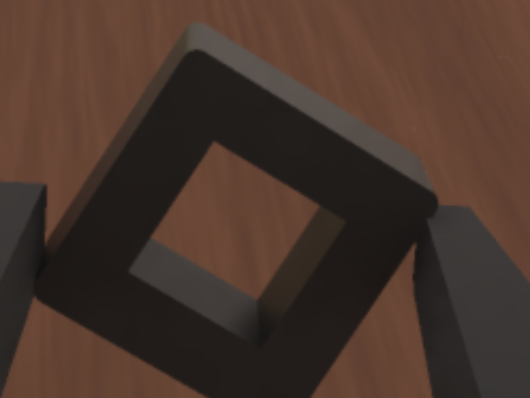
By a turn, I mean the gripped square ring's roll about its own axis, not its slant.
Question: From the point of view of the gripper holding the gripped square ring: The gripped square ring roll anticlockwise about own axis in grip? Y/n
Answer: No
